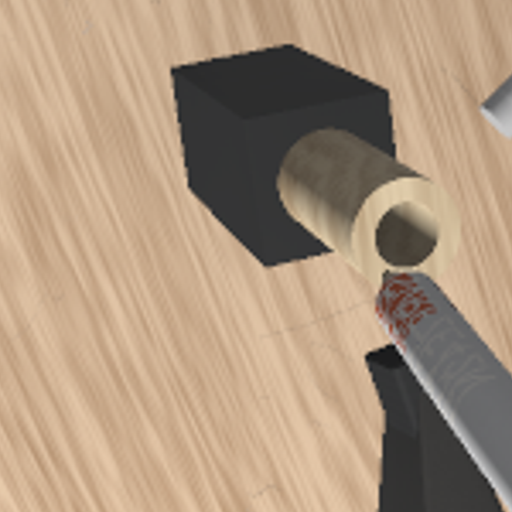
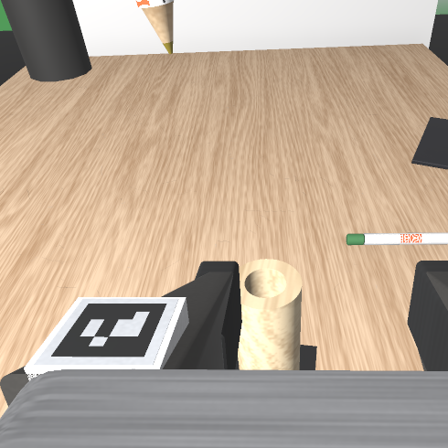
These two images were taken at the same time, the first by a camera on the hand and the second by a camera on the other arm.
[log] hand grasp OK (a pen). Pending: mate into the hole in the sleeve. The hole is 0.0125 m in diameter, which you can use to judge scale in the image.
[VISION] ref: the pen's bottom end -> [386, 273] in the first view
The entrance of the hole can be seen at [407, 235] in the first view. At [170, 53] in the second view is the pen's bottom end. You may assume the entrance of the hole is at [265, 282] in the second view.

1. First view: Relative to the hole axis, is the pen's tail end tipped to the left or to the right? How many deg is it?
6° left
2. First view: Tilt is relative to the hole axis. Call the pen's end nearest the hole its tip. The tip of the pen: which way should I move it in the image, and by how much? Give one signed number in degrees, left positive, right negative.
6°
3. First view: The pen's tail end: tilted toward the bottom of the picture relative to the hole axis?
yes
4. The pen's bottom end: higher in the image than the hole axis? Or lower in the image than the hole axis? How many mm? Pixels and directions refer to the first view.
14.6 mm higher
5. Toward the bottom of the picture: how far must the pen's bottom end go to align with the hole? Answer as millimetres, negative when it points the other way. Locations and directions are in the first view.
14.6
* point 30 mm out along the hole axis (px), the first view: [472, 280]
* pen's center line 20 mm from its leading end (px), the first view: [427, 328]
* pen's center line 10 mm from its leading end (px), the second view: [158, 7]
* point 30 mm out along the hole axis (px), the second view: [261, 196]
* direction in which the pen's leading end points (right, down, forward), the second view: [0.13, 0.73, 0.67]
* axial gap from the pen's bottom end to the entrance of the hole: 59.1 mm
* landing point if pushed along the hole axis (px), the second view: [201, 243]
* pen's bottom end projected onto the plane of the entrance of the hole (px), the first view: [269, 180]
